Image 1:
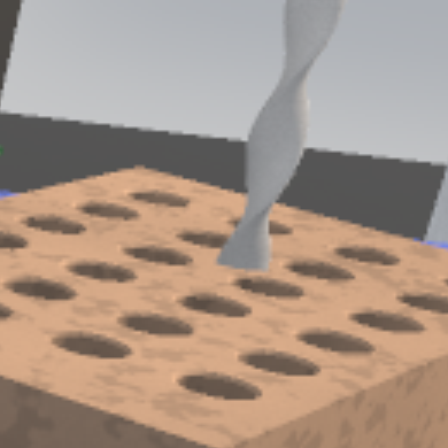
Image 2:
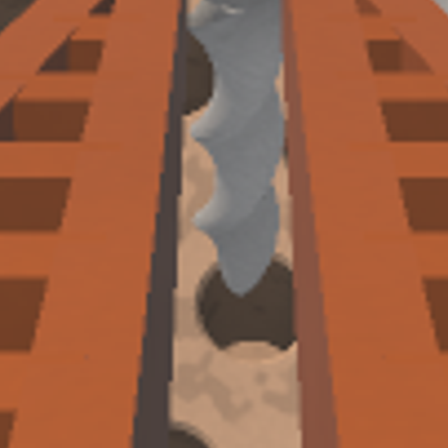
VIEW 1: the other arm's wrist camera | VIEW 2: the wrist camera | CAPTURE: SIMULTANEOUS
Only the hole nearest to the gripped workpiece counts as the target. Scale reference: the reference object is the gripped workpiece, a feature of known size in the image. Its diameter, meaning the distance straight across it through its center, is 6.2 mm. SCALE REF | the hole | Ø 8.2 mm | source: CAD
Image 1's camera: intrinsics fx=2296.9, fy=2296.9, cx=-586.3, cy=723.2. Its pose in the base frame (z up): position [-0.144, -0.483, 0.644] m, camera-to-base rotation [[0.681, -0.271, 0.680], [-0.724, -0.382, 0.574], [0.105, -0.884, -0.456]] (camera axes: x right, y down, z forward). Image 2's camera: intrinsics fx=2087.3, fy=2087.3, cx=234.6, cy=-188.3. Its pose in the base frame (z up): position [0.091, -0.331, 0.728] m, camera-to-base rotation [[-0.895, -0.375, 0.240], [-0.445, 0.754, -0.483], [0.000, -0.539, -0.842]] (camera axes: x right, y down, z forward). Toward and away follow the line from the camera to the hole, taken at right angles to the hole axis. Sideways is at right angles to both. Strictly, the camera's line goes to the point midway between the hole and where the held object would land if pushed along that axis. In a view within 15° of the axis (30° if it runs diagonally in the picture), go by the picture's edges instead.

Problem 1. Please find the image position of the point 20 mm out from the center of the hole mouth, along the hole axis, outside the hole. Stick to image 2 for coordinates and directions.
(256, 204)

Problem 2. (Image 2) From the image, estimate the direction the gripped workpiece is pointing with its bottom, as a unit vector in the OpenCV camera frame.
[0.00, 0.54, 0.84]

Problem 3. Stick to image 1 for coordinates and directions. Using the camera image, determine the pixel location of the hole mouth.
(211, 304)

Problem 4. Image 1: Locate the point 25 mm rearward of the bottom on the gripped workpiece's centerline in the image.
(303, 45)

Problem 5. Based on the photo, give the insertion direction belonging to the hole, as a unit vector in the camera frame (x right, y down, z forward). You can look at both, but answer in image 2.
[0.00, 0.54, 0.84]

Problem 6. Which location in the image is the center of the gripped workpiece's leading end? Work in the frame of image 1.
(241, 266)

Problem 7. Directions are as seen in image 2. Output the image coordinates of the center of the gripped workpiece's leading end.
(236, 255)

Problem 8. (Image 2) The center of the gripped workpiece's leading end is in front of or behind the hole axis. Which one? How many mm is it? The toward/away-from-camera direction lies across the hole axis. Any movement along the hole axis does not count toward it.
Behind, 2 mm

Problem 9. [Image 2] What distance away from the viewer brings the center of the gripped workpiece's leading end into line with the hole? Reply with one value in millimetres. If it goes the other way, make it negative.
-2

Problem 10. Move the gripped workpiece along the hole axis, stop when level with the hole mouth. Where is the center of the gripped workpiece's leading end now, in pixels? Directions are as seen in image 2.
(236, 277)

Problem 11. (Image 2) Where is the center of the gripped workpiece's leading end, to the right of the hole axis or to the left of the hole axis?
Left

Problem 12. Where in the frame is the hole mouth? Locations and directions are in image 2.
(254, 305)

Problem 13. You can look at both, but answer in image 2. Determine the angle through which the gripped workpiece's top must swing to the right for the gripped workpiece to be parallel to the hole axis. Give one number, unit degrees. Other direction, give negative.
0

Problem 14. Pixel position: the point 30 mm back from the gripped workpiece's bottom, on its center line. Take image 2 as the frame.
(236, 80)

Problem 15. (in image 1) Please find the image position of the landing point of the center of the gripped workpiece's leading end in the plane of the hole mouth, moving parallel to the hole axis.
(231, 304)

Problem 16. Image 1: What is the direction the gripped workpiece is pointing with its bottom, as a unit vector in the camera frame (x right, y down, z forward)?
[-0.11, 0.88, 0.46]

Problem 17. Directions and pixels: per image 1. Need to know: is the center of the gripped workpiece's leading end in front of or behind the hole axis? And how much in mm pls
Behind, 2 mm

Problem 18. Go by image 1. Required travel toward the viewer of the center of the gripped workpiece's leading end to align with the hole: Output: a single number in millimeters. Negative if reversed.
2
